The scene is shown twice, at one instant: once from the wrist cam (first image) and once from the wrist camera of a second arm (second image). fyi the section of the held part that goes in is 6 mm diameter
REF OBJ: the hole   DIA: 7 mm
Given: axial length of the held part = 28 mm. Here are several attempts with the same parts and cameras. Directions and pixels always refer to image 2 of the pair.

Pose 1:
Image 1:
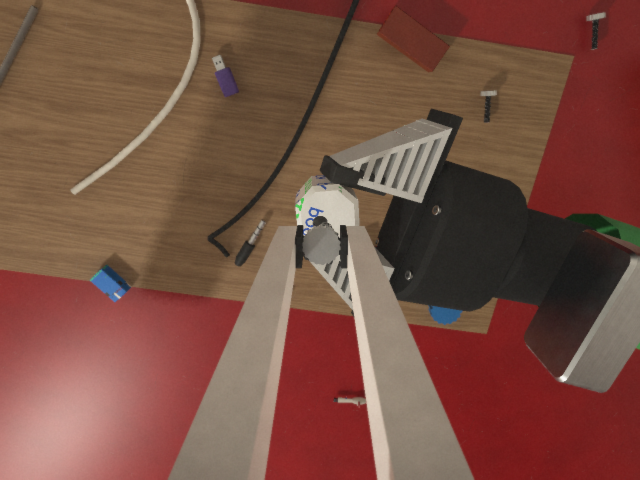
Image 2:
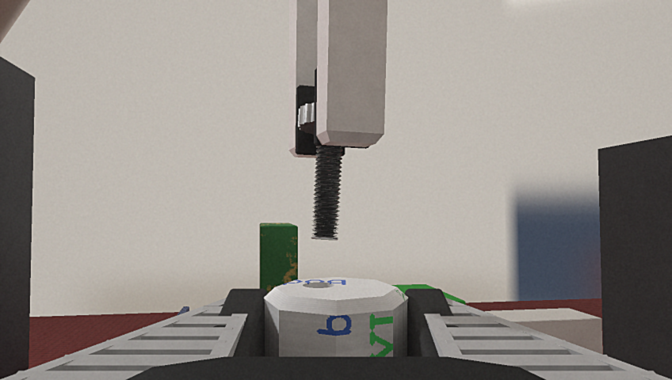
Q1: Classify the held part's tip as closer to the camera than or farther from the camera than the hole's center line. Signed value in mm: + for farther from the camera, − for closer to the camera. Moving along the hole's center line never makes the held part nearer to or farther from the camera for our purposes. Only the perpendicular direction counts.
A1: -1.5
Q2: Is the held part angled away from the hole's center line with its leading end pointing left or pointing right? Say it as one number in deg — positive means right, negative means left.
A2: -3
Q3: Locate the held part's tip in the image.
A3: (324, 239)
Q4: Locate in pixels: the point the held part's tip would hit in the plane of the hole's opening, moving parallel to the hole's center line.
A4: (324, 286)

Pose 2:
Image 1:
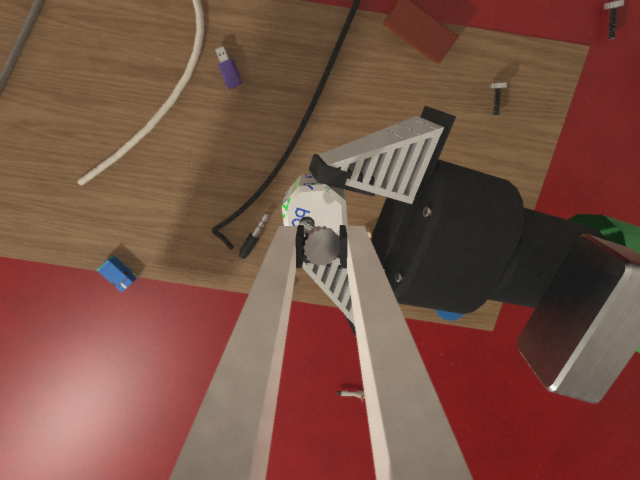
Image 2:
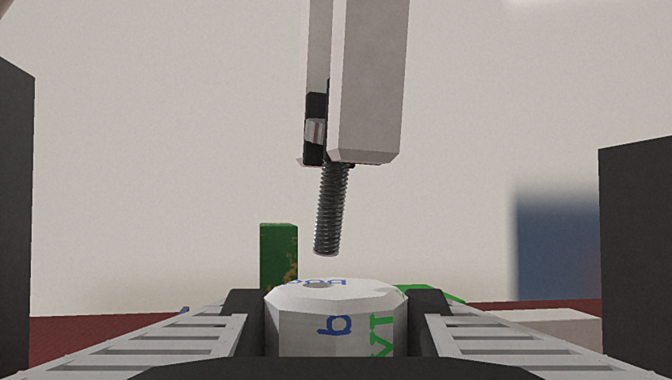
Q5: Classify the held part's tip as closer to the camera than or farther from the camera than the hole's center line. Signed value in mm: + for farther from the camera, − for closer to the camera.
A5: 0.4
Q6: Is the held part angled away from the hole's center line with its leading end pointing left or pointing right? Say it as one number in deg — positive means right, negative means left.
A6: -6
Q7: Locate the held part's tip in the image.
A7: (325, 252)
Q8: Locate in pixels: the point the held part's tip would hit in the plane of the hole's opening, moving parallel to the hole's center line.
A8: (325, 284)

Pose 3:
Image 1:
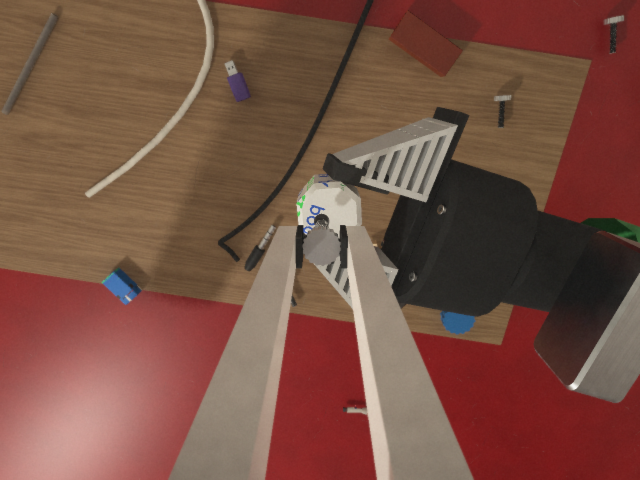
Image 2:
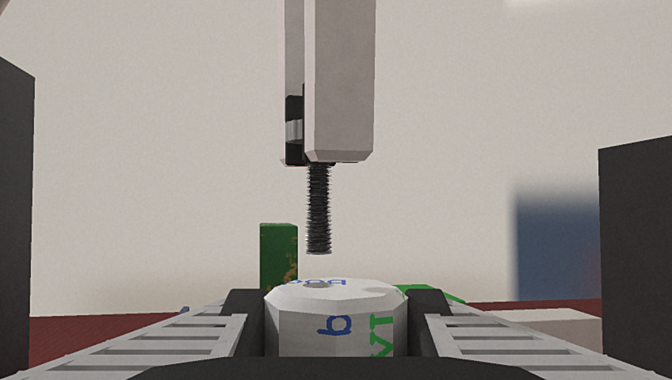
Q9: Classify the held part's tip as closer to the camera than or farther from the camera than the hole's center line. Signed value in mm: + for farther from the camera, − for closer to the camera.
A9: 0.0
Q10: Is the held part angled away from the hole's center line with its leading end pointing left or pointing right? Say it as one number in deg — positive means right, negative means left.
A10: 0
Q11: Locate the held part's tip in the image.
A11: (318, 253)
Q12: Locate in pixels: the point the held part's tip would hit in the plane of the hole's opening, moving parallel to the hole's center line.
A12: (318, 285)

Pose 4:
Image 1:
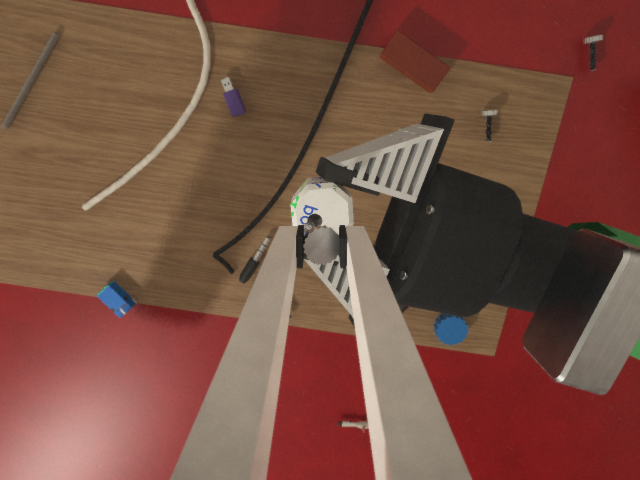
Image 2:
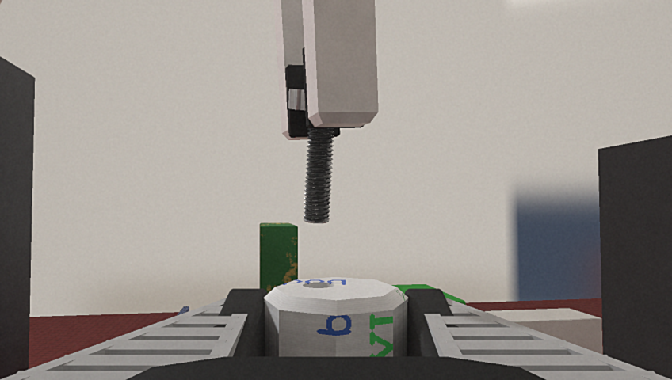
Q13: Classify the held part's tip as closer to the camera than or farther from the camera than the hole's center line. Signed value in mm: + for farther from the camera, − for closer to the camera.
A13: 2.4
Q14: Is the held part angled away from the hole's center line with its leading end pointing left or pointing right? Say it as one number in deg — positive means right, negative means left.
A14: -3
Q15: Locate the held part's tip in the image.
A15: (316, 220)
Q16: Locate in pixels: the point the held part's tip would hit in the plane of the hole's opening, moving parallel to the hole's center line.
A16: (316, 283)
